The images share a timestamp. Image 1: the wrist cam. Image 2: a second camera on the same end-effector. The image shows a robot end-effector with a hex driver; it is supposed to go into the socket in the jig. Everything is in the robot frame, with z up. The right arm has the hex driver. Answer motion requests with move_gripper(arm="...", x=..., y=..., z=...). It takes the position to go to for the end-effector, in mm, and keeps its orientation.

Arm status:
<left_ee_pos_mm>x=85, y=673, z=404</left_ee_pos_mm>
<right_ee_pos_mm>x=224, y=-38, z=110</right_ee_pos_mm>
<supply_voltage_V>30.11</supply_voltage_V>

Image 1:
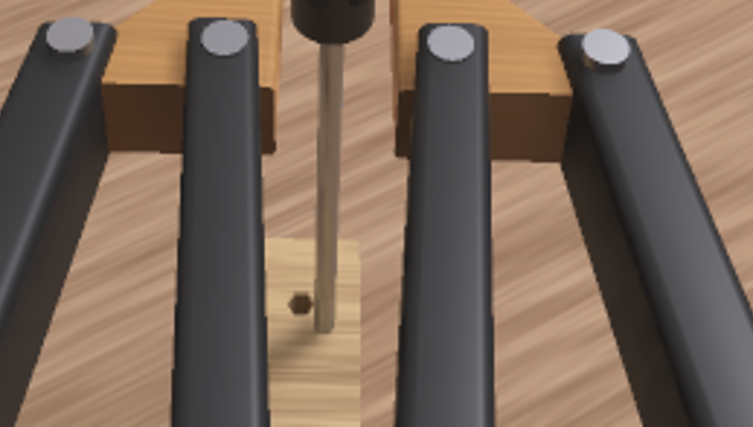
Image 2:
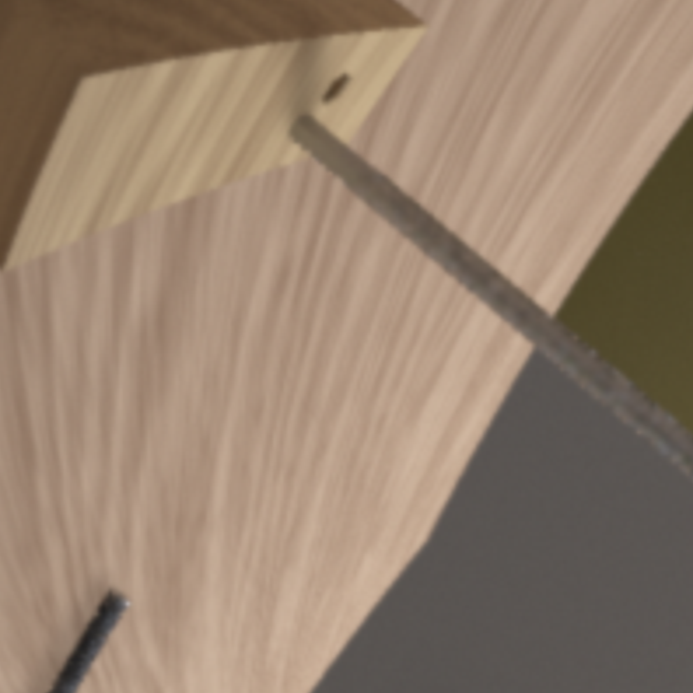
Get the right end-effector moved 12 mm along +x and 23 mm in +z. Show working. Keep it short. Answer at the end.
Now at x=224, y=-38, z=110
Move by x=12, y=0, z=23
x: 224 + 12 = 236
y: -38 + 0 = -38
z: 110 + 23 = 133
Answer: move_gripper(arm="right", x=236, y=-38, z=133)
